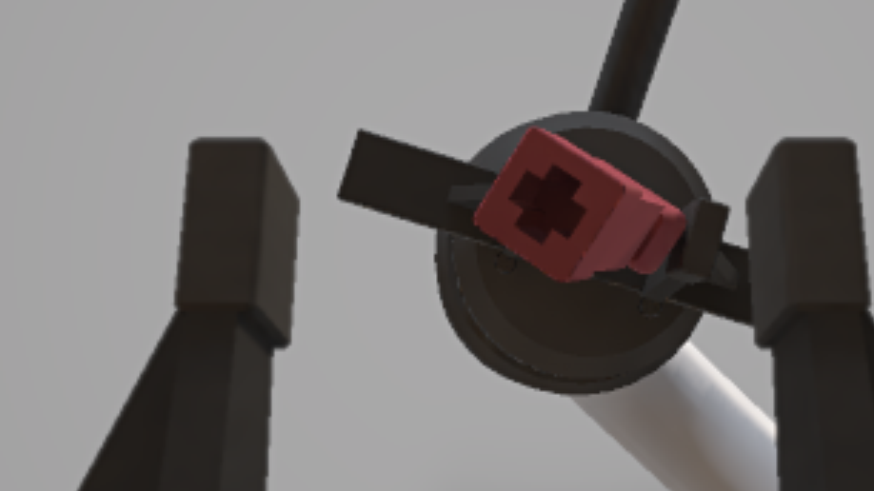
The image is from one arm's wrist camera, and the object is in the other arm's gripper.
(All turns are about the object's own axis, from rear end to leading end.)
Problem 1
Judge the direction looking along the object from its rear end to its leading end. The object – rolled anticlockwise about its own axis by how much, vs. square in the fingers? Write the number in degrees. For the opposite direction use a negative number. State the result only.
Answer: 16
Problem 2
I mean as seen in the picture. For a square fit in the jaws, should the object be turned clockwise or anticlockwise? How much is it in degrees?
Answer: 16° anticlockwise
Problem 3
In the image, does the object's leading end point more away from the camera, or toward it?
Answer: toward
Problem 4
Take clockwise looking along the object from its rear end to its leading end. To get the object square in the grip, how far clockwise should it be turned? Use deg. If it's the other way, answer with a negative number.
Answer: 16
